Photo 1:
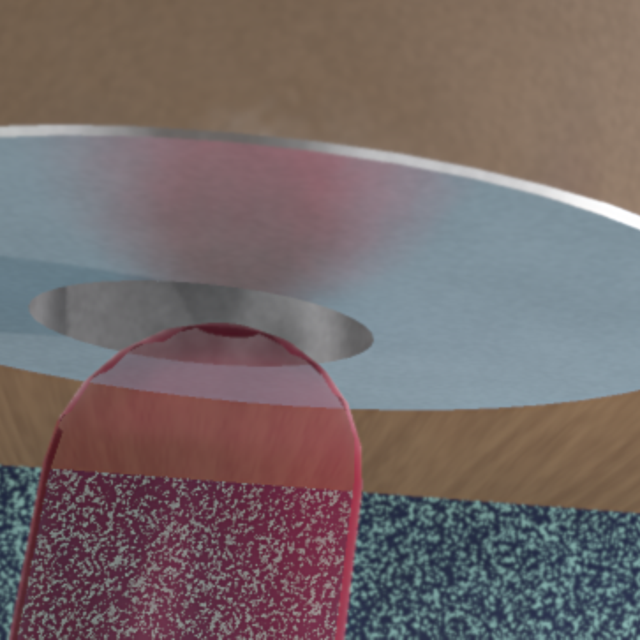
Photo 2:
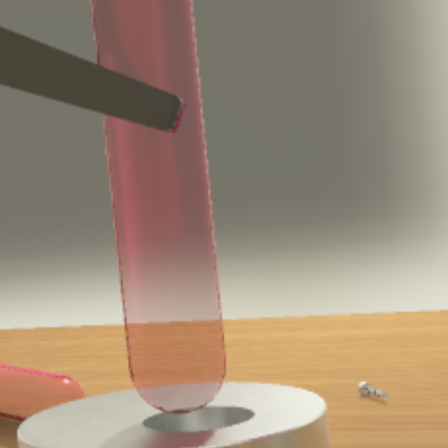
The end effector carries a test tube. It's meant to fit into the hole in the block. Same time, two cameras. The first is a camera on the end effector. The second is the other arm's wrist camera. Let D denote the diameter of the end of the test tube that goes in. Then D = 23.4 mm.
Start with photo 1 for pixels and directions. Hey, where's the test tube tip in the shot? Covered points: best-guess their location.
(228, 330)
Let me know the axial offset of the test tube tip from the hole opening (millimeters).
1.2 mm
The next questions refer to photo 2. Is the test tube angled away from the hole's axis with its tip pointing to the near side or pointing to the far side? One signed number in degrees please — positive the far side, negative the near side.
0
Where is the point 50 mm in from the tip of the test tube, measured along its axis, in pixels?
(161, 206)
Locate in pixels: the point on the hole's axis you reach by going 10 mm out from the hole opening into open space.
(194, 377)
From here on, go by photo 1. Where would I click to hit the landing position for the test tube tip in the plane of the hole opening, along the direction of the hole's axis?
(230, 315)
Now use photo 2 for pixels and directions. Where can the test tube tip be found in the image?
(182, 411)
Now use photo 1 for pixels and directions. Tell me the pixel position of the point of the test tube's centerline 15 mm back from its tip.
(198, 526)
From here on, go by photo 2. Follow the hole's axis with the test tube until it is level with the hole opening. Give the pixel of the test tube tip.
(182, 416)
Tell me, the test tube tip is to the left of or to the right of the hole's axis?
left
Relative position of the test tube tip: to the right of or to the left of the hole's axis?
left
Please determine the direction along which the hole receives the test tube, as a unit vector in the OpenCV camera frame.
[0.11, 0.99, 0.11]
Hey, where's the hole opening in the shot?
(198, 418)
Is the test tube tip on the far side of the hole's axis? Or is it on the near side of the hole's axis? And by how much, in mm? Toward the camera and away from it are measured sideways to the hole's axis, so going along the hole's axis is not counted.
far side, 3.3 mm
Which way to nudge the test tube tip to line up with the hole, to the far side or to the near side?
near side
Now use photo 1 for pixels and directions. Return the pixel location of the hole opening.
(204, 327)
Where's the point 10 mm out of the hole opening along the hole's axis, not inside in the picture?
(184, 452)
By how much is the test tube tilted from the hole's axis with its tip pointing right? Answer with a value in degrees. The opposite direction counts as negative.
0
